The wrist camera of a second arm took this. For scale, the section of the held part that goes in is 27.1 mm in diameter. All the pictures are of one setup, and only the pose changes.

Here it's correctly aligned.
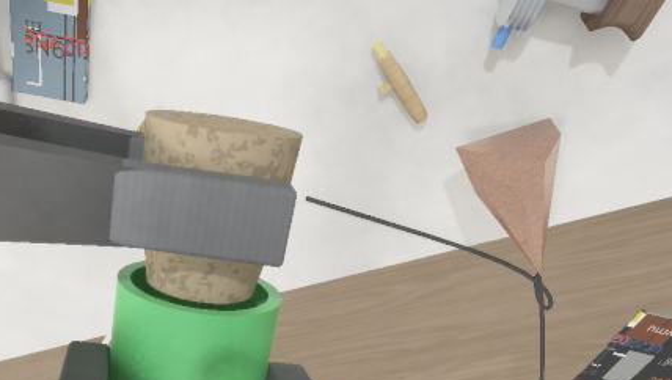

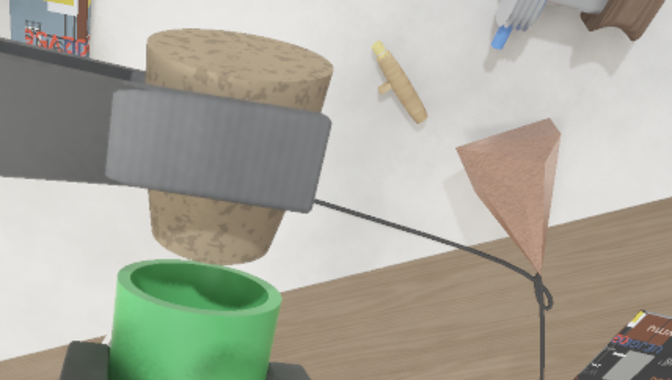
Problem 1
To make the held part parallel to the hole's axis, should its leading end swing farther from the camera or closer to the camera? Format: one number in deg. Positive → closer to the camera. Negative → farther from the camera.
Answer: 12
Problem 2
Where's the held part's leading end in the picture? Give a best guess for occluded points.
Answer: [211, 235]
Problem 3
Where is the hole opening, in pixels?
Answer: [199, 284]

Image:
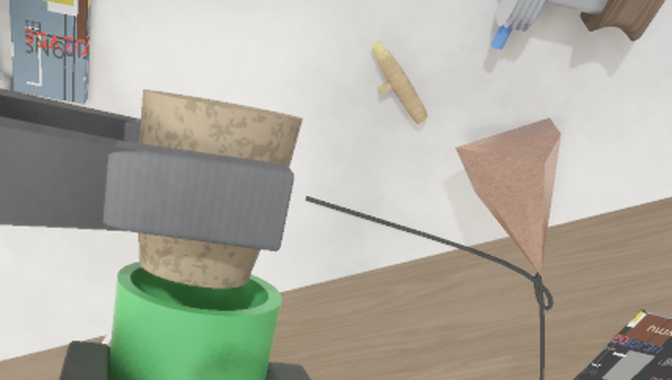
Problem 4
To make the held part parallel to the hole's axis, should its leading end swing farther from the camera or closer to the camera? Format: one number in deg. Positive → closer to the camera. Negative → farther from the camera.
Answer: -2
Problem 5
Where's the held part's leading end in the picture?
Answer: [193, 270]
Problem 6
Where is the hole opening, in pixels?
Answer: [199, 284]

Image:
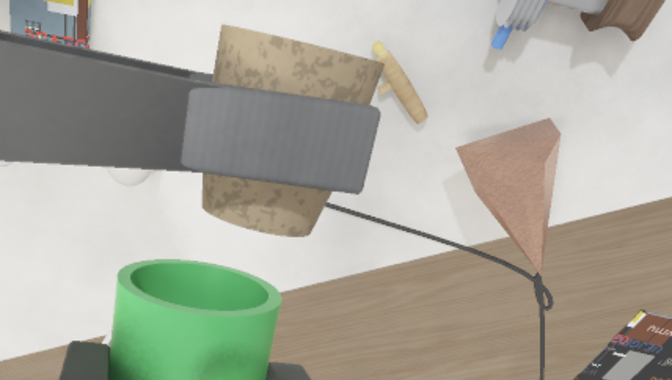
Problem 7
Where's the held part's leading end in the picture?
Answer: [256, 218]
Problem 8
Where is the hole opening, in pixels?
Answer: [199, 284]

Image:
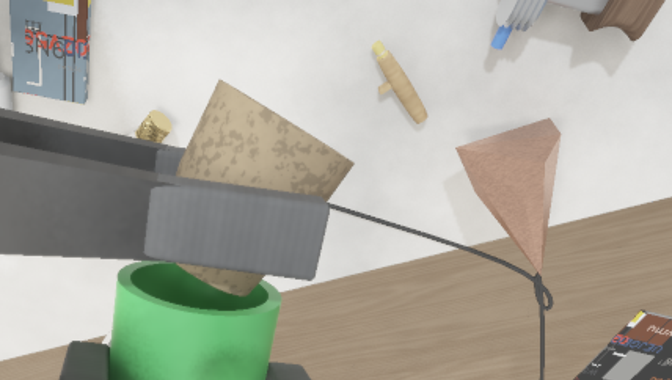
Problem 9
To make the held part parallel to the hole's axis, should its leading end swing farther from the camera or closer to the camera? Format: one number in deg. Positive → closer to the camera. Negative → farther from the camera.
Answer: -2
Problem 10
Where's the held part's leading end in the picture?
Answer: [202, 264]
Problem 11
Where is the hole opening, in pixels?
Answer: [199, 284]

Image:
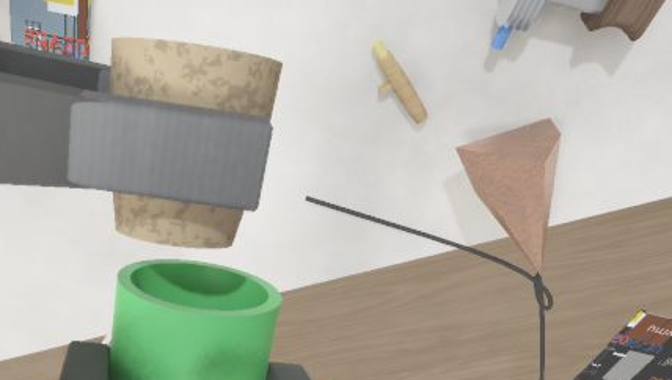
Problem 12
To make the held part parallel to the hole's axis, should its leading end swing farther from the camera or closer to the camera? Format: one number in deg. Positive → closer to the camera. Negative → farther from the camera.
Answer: -5
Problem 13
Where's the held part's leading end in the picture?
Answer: [174, 236]
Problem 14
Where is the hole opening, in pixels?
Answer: [199, 284]

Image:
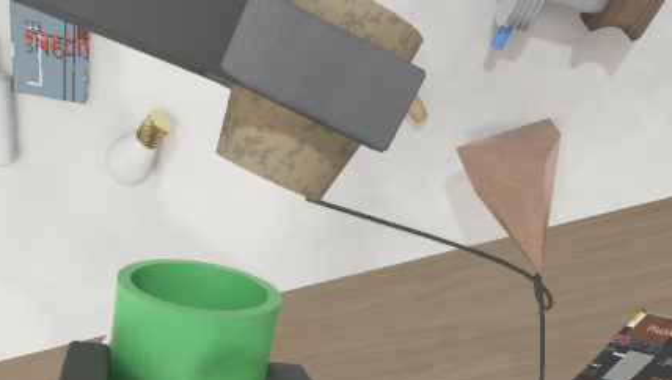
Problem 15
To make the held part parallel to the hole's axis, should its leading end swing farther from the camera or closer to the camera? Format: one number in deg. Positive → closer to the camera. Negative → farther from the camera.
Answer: -5
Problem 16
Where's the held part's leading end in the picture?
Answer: [267, 176]
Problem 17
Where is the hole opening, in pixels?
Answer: [199, 284]

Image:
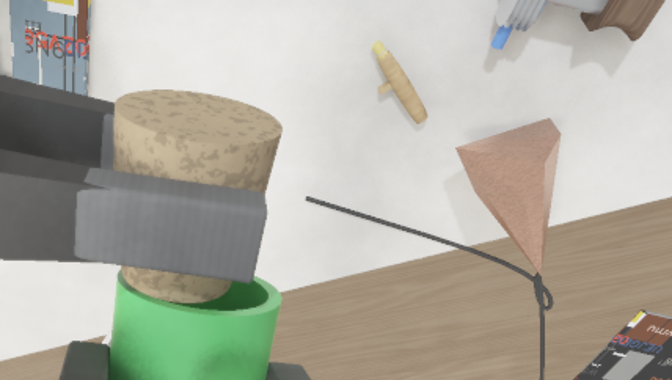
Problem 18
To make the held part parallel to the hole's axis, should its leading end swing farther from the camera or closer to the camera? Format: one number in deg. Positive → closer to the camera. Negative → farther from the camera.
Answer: 11
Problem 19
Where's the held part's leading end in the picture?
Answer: [176, 274]
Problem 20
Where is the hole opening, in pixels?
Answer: [199, 284]
